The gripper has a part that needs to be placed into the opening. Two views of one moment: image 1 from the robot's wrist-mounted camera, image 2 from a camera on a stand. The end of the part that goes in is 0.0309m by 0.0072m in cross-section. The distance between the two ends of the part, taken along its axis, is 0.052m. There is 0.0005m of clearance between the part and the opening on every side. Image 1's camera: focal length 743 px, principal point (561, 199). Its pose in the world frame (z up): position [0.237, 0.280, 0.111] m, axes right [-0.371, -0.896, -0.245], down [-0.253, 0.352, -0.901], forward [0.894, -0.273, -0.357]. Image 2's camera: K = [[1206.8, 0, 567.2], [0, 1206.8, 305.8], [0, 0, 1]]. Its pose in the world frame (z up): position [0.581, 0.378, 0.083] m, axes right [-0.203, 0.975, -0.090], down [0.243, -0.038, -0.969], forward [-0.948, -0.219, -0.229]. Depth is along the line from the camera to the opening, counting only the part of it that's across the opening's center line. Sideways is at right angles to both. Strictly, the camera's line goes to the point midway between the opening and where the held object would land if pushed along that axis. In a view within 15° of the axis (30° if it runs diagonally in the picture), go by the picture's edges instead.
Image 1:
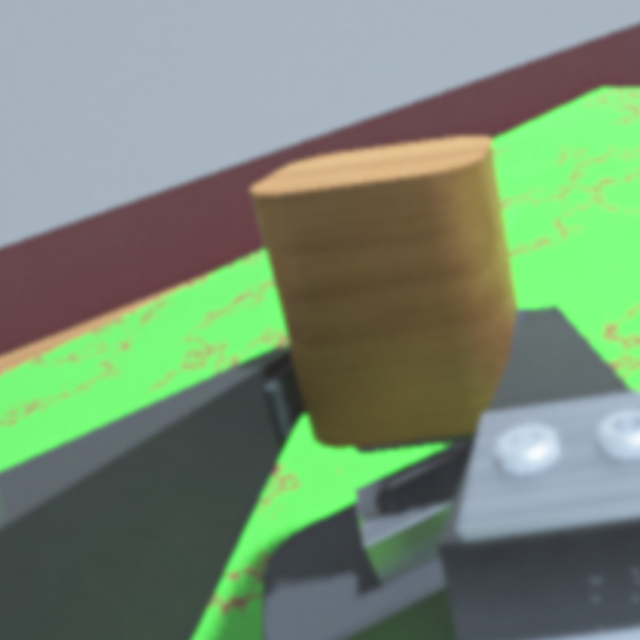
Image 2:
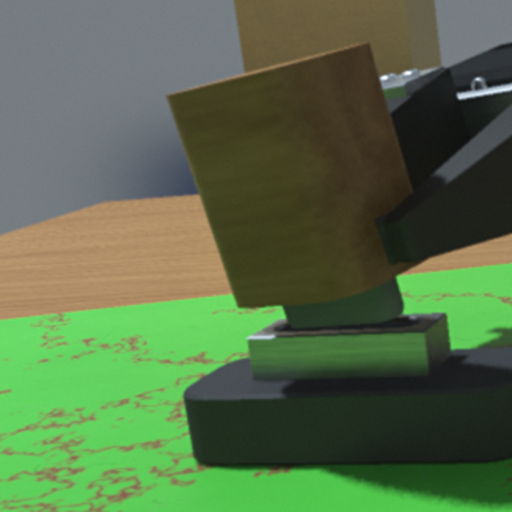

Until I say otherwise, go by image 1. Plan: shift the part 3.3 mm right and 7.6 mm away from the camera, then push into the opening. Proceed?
No. That move goes the wrong way. Swing the part's upper end 8° left and 4° towards the camera, pivoting on its tip. Roll it 21° counterclockwise, as seen from its upper end. Shift the part 3.3 mm right and 7.6 mm towards the camera. Then guide it straight in.

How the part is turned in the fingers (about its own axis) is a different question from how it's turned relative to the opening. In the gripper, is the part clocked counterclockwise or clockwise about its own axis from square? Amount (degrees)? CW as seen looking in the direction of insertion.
0°

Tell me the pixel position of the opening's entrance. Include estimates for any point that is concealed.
(464, 463)

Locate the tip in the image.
(433, 435)

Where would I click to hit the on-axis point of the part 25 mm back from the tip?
(408, 311)

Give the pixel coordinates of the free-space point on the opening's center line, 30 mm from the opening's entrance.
(411, 322)

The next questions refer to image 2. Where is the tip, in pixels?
(346, 319)

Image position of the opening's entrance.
(347, 324)

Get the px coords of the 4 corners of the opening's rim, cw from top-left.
(270, 331), (287, 322), (424, 316), (411, 326)

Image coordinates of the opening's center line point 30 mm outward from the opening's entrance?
(328, 183)

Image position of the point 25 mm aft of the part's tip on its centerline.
(309, 202)

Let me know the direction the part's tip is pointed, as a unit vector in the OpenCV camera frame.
[0.25, 0.94, 0.25]

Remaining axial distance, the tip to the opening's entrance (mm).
2.9 mm

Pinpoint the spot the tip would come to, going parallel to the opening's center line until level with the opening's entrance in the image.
(348, 333)

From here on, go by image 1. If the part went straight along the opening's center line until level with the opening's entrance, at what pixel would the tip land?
(438, 448)
